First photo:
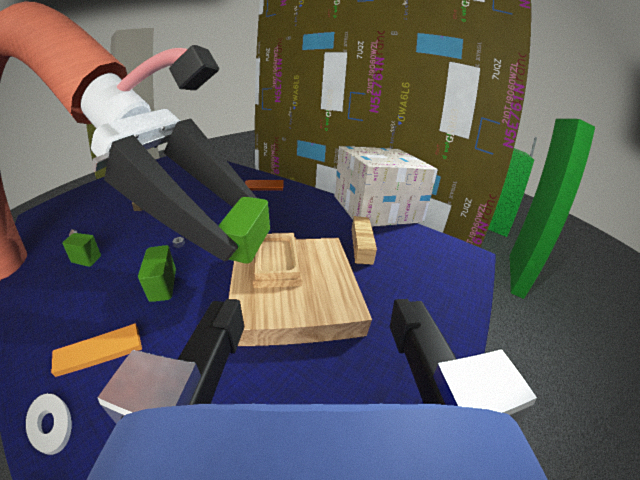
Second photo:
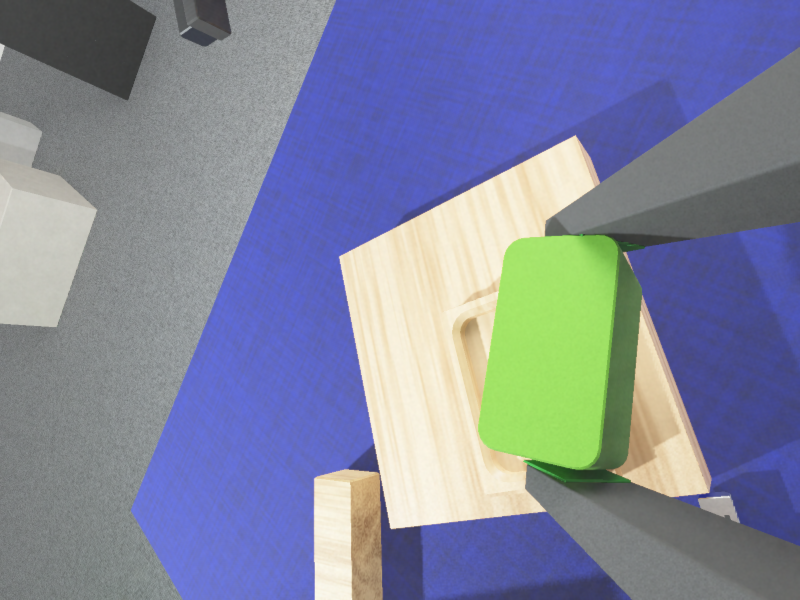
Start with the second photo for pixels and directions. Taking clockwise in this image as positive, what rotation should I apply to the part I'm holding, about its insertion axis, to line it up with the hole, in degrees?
-22°
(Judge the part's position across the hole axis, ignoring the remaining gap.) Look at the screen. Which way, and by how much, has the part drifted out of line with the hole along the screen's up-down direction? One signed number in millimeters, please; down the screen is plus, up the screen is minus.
-5.2 mm
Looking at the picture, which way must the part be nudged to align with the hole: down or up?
Down
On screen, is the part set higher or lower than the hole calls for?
higher
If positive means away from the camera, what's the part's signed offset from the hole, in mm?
-23.8 mm
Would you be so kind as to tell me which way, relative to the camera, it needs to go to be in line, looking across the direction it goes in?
Away from the camera
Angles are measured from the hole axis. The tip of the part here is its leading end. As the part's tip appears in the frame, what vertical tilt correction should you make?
Tip tilted up
